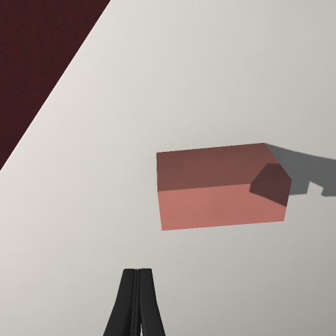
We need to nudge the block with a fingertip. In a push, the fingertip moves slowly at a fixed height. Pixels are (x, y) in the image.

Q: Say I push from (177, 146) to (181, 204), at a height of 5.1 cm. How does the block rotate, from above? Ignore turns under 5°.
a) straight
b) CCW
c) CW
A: b
